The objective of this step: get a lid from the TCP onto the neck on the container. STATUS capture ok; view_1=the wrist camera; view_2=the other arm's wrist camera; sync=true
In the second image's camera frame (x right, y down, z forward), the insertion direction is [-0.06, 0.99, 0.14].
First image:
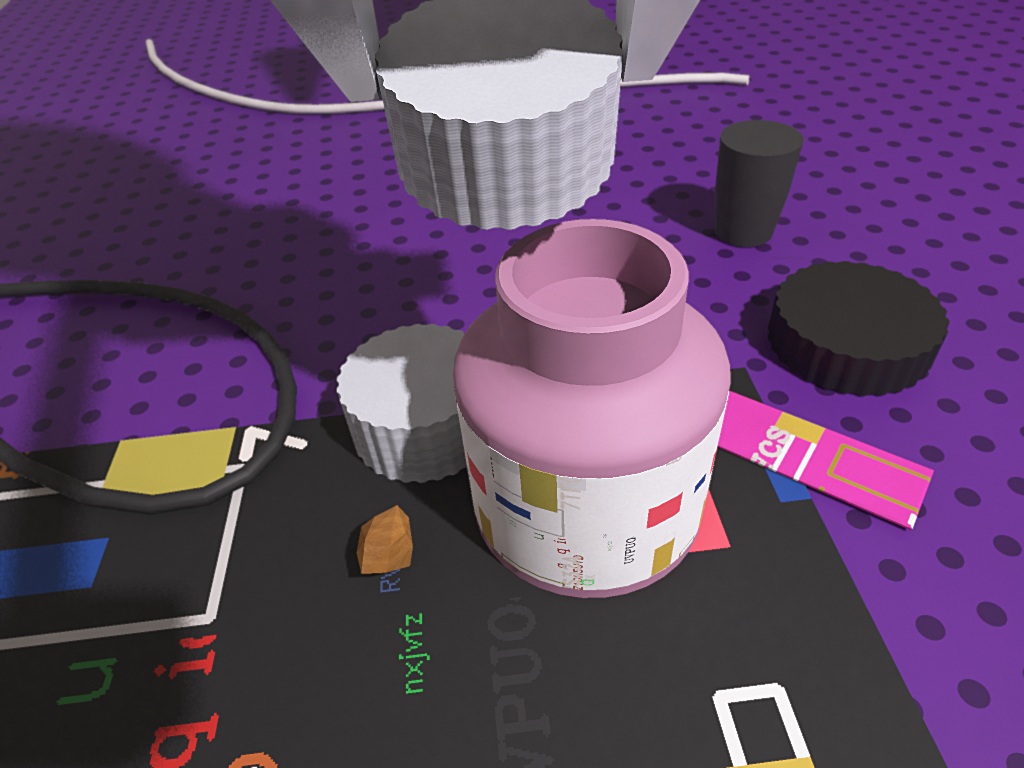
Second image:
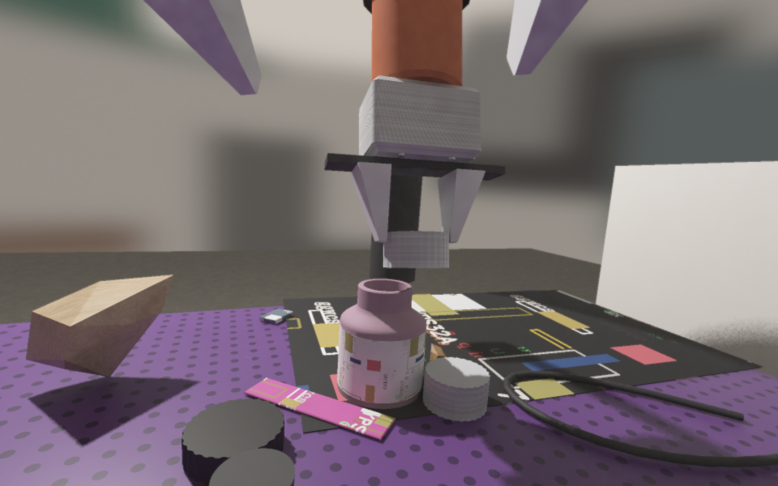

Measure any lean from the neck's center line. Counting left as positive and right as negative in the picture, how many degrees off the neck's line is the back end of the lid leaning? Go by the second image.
4°

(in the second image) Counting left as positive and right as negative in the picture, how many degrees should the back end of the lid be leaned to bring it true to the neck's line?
-4°

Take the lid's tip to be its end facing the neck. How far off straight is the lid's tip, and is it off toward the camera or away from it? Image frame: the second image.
11°, toward the camera

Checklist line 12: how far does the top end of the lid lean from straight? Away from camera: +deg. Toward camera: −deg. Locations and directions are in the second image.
11°

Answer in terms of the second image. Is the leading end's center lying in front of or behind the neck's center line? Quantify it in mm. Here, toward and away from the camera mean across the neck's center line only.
12.6 mm in front
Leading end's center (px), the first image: (505, 154)
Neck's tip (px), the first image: (590, 268)
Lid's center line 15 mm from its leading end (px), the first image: (500, 87)
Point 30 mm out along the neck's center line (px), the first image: (593, 125)
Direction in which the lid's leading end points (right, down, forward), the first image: [0.05, 0.56, 0.83]
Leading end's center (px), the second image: (415, 267)
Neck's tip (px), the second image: (385, 285)
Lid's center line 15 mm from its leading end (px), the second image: (415, 245)
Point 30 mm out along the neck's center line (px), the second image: (388, 244)
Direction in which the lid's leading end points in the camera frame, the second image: [0.00, 1.00, -0.05]
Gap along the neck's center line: 17.3 mm
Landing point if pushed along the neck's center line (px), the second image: (414, 292)
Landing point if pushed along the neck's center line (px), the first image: (510, 227)
